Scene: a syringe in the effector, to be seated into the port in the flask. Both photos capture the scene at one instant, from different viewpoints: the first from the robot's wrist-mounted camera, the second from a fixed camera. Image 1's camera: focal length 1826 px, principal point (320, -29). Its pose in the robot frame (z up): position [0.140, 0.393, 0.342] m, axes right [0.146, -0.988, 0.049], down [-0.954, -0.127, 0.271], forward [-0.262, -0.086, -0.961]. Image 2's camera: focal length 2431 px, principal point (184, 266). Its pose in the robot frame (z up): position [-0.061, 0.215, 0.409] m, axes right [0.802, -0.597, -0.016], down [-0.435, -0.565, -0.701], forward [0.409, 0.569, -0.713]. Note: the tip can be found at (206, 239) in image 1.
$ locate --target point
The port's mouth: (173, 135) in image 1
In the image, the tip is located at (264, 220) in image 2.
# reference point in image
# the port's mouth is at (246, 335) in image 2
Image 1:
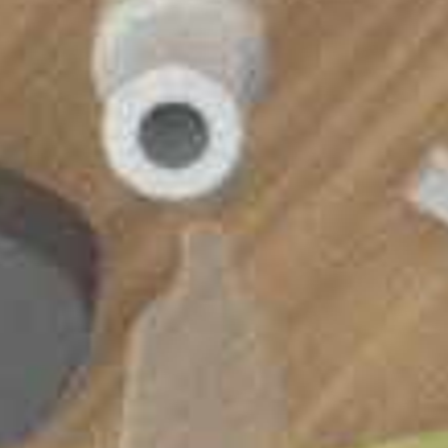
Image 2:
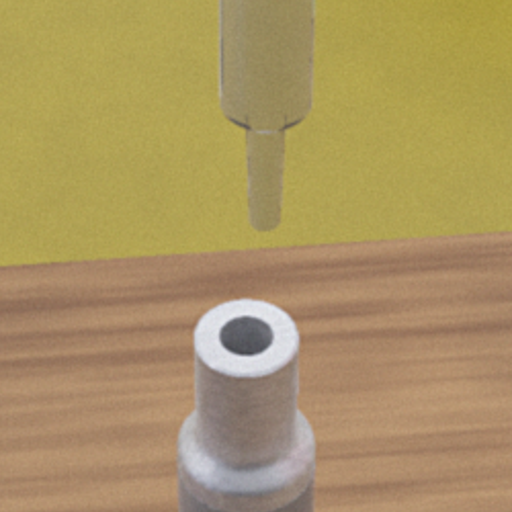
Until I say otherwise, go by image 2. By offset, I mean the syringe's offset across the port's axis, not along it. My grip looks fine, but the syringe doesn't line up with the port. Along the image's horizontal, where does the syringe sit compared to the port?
To the right of it.
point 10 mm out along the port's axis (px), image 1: (170, 173)
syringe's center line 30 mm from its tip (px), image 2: (266, 37)
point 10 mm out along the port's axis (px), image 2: (246, 283)
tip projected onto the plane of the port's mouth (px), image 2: (263, 351)
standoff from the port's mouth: 24.2 mm
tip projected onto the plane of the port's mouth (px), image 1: (209, 138)
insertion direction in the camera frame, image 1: [-0.05, -0.27, 0.96]
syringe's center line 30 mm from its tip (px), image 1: (201, 413)

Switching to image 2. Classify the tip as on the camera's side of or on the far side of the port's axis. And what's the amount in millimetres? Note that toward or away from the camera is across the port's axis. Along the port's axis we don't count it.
camera's side, 2.7 mm

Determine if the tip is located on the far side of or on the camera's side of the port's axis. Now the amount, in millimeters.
camera's side, 2.7 mm
